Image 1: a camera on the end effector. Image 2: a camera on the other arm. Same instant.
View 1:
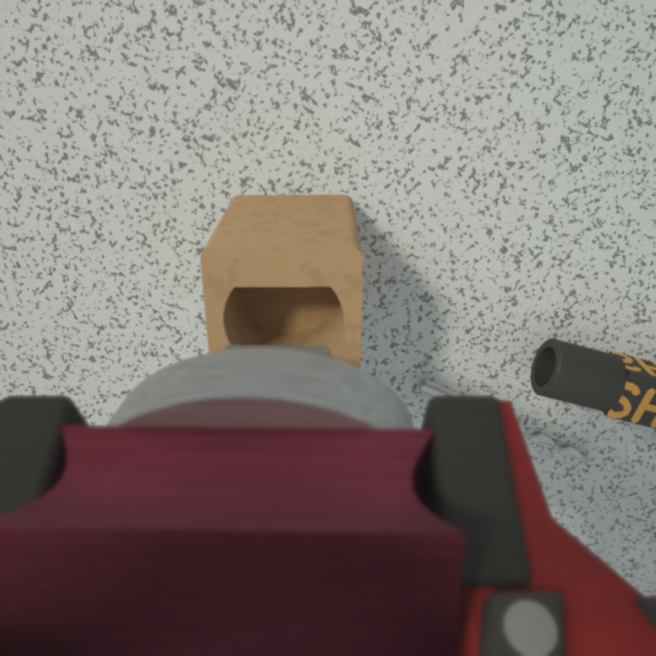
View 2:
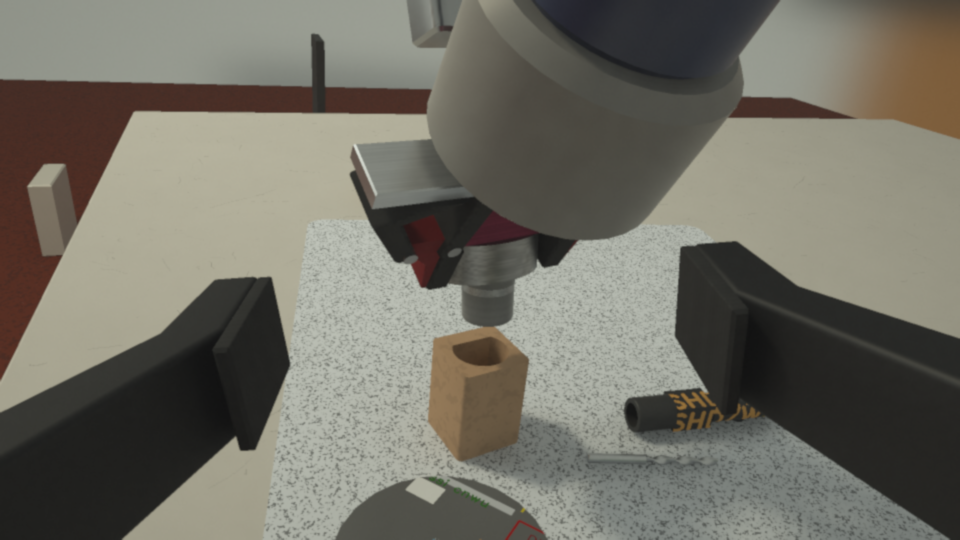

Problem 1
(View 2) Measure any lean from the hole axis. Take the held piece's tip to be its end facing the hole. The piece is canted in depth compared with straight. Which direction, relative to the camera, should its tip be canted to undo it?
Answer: Away from the camera
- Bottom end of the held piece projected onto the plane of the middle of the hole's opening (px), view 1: [283, 332]
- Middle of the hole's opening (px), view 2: [480, 349]
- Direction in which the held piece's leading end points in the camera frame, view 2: [-0.02, 0.93, 0.38]
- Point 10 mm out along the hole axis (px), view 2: [483, 327]
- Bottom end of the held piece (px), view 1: [277, 375]
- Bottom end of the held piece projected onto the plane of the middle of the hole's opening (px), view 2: [483, 352]
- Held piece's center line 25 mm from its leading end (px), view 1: [258, 456]
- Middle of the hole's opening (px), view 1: [283, 321]
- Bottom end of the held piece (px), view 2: [487, 315]
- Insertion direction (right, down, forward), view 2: [-0.09, 0.89, 0.44]
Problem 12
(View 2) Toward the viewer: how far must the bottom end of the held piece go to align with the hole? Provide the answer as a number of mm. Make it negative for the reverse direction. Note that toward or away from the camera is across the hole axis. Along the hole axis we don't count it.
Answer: -2
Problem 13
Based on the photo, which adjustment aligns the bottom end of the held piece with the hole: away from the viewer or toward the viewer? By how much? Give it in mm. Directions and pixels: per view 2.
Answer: Away, 2 mm
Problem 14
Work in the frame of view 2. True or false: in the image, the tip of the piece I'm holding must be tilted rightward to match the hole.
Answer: False
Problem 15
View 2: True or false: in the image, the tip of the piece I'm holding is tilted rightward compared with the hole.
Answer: True
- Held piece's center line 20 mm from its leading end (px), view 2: [488, 266]
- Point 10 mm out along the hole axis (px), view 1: [280, 346]
